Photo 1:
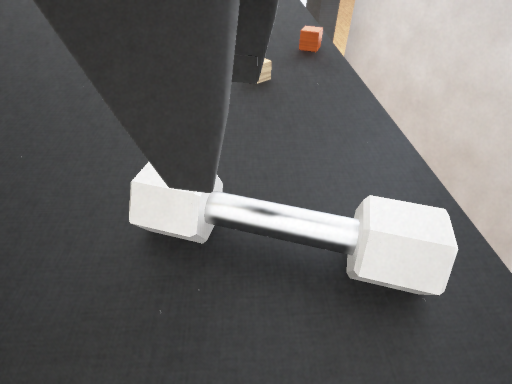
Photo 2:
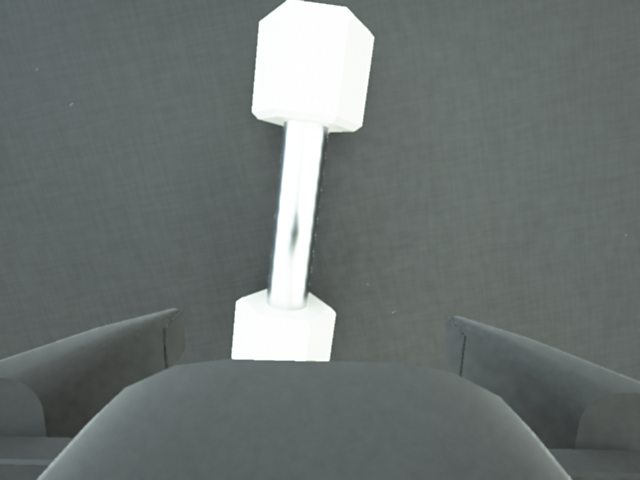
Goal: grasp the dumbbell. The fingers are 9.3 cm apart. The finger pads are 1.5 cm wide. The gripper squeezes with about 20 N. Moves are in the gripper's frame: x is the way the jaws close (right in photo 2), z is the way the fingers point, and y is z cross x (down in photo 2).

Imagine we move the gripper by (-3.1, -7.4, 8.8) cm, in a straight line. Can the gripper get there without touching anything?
No.

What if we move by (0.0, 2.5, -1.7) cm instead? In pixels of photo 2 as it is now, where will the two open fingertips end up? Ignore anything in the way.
(168, 425) and (455, 431)

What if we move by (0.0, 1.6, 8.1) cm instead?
(236, 295) and (395, 299)

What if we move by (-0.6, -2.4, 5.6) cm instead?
(211, 235) and (398, 241)
